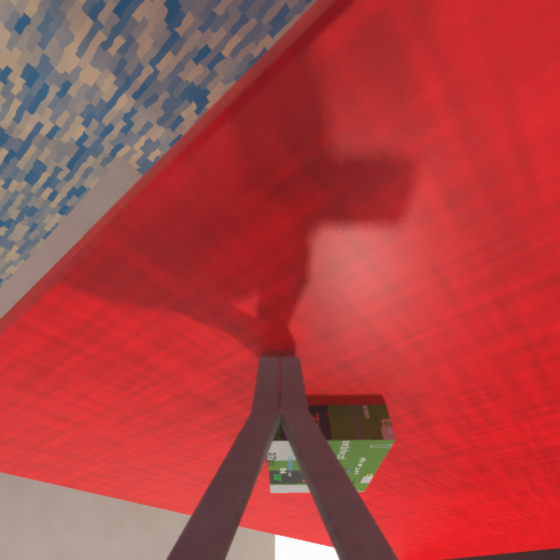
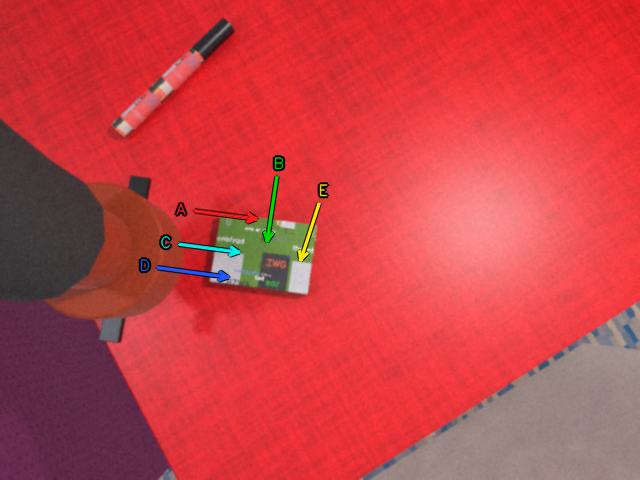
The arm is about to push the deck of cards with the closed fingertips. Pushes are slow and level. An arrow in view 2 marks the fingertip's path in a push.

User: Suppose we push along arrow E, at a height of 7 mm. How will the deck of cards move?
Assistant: It slides, and turns clockwise by about 35° (seen from above).
